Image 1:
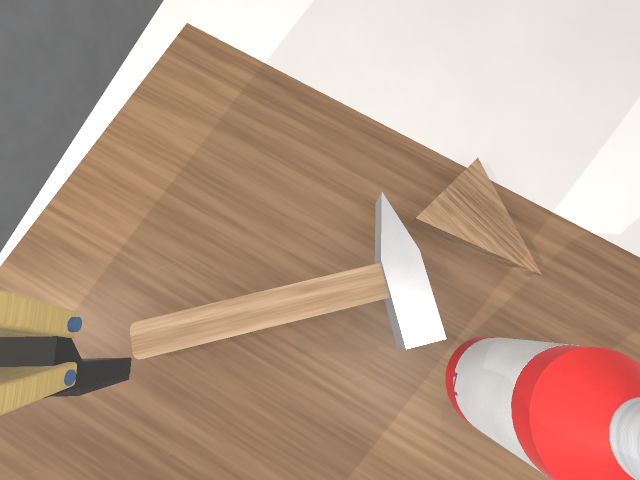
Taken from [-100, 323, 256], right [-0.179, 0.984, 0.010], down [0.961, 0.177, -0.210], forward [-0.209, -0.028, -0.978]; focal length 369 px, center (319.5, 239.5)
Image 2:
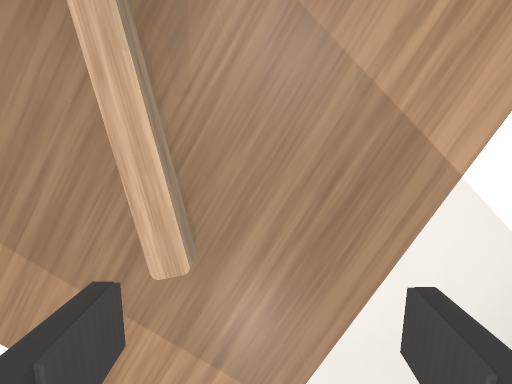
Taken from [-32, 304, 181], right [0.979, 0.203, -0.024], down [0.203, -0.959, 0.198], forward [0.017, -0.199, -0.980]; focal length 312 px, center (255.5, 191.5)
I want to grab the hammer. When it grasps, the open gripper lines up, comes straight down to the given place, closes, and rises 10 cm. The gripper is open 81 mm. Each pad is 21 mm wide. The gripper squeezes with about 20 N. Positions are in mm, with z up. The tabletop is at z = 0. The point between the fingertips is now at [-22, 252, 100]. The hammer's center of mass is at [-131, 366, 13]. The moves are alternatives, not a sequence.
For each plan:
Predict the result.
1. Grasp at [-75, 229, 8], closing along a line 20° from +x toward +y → It swings in the fingers, since they grip too far from its center of mass.
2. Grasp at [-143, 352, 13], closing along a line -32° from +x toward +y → A finger hits the hammer on the way in.
